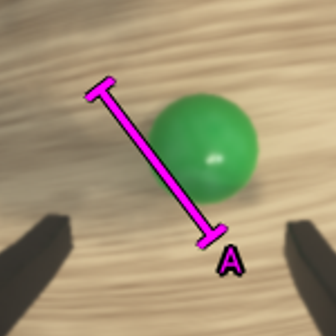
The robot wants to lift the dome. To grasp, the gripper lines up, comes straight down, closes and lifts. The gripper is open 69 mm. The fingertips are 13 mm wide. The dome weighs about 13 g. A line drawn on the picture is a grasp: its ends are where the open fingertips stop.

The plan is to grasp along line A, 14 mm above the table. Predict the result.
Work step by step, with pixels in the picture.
Open fingertips: [99, 89] and [211, 236]
Way in: clear.
The fingers overlap it by 6 mm from their tips.
They meet a corner or a slope.
That's too steep for friction to hold.
Answer: It slips out of the fingers as they lift.
